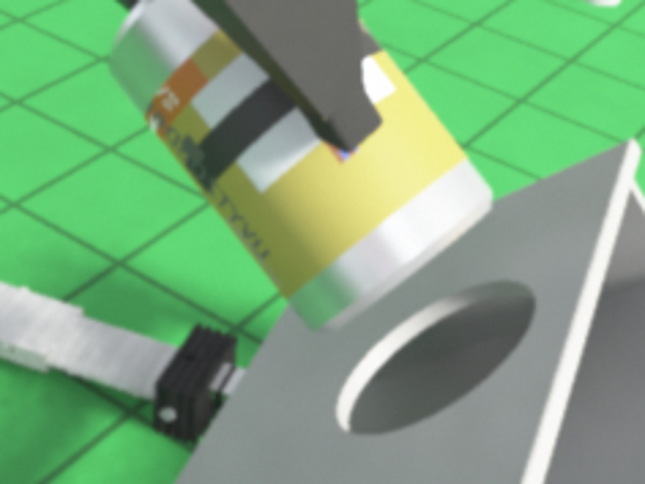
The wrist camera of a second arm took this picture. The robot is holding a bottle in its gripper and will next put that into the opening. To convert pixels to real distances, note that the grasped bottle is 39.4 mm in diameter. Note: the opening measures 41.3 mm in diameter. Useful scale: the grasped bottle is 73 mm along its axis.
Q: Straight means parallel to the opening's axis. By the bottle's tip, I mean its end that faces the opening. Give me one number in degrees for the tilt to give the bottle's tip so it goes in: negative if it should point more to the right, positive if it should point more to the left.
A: +2°

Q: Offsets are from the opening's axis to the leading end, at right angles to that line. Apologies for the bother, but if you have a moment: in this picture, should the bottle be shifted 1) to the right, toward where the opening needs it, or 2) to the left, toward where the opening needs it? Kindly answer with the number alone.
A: 2

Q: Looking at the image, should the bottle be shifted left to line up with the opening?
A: Yes

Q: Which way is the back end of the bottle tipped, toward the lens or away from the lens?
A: Away from the lens
